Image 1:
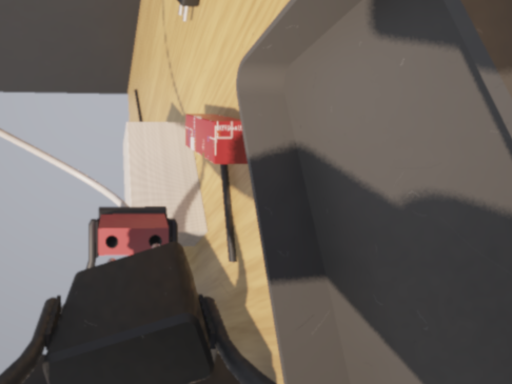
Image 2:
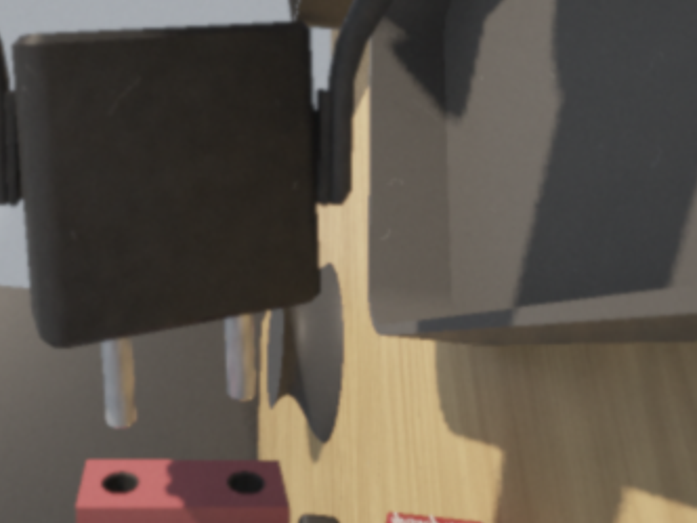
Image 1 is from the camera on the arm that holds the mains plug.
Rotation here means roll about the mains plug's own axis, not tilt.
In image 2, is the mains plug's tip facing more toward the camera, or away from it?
Away
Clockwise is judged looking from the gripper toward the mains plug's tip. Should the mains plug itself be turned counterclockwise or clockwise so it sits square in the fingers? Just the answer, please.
Clockwise
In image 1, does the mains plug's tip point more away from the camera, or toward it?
Away
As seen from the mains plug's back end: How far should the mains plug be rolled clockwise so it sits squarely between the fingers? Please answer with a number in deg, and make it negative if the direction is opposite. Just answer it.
18
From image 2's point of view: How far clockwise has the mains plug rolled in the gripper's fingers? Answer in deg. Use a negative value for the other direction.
-18
